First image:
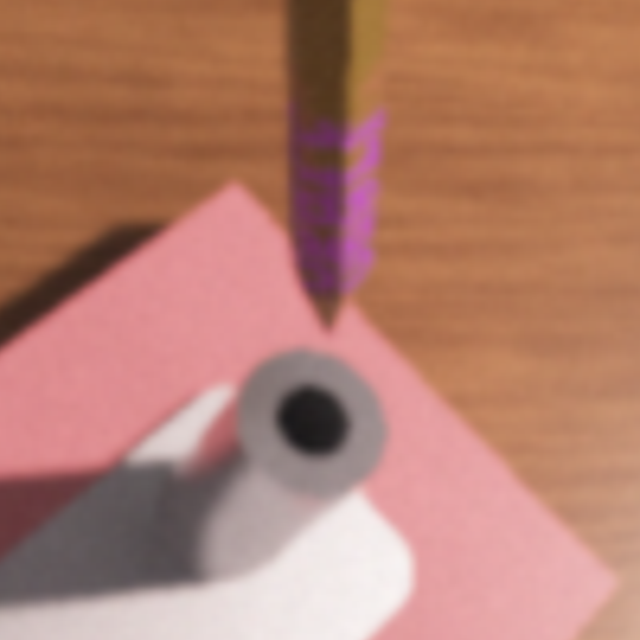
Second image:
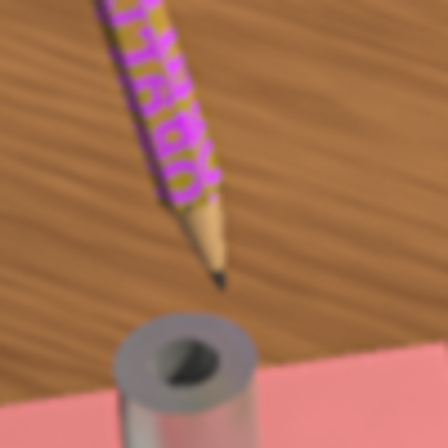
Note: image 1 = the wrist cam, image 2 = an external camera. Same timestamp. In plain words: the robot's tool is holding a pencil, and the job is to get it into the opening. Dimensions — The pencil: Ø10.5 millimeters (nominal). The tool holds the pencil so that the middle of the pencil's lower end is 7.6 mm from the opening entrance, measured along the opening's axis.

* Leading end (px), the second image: (222, 289)
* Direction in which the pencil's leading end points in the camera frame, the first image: [-0.08, 0.61, 0.79]
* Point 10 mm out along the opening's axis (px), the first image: (337, 395)
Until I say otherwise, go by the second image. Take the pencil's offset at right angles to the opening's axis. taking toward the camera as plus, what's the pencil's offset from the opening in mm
-8 mm
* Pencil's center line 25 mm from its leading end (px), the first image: (329, 241)
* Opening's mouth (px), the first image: (313, 421)
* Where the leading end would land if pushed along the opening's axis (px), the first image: (310, 352)
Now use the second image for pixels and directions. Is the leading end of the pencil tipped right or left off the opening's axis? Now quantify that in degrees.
13° right
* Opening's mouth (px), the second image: (185, 363)
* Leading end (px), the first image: (327, 331)
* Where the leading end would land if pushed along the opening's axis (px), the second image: (224, 323)
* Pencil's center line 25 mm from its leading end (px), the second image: (179, 159)
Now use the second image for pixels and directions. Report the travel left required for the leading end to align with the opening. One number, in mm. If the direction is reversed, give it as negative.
7
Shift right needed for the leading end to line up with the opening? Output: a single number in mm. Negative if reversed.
-7
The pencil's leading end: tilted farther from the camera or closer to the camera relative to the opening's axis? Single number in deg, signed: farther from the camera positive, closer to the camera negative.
-14
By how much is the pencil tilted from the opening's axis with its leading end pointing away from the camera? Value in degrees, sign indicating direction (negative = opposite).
-14
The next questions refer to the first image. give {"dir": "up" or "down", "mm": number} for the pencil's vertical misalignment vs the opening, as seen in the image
{"dir": "up", "mm": 11}
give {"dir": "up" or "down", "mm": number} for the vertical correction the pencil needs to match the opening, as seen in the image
{"dir": "down", "mm": 11}
